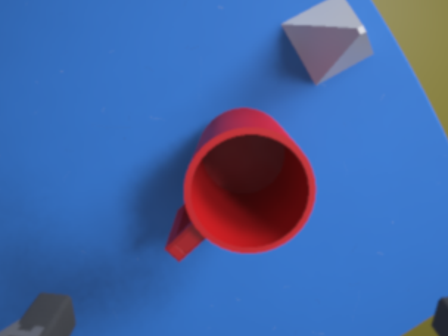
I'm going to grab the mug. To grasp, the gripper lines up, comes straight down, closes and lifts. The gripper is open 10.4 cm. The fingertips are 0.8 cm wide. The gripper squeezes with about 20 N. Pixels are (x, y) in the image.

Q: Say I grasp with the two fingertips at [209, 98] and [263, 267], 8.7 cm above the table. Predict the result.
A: It's held firmly, and lifts cleanly.
